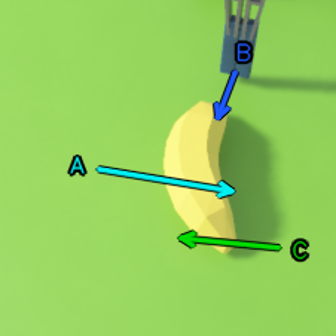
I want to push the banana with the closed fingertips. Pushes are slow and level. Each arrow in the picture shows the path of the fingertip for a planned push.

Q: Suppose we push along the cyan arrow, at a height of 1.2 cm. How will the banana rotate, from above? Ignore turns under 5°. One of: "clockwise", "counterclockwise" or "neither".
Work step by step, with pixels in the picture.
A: The push goes from [99, 169] to [231, 191].
In the picture, it goes mostly right.
The center of mass is at [198, 164].
The push's line passes below the center of mass.
Pushing right, below the center of mass, turns it counterclockwise.
Answer: counterclockwise
